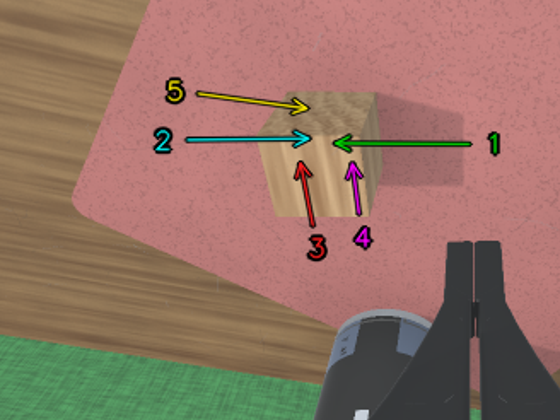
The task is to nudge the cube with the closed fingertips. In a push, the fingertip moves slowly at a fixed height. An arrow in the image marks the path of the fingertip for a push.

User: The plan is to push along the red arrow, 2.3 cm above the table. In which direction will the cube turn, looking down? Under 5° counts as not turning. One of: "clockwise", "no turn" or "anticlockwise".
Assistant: clockwise
